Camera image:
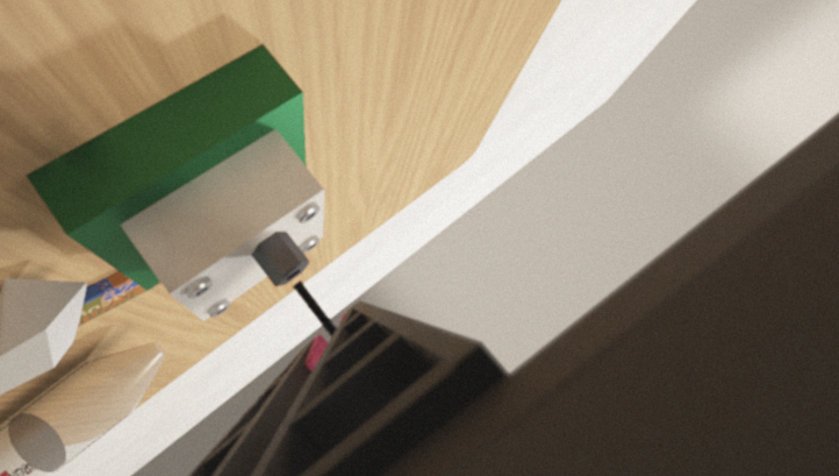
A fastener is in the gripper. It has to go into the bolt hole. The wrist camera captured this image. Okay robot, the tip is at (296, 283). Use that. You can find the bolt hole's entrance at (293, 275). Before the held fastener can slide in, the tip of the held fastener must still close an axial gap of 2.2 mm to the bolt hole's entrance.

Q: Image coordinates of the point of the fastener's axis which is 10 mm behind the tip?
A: (321, 316)

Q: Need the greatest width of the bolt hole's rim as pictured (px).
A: 18 px

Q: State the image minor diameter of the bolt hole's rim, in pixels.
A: 4 px

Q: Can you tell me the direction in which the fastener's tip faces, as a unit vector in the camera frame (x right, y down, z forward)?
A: [-0.62, -0.76, 0.17]

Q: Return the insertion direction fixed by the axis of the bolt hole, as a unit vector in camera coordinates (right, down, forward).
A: [-0.63, -0.76, 0.17]

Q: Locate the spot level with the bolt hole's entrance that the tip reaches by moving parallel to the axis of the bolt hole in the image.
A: (291, 276)

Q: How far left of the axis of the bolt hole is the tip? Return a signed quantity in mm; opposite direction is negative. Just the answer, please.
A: +0.6

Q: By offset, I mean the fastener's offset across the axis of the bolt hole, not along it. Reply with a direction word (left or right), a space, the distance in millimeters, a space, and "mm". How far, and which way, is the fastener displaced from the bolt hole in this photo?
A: left 0.6 mm
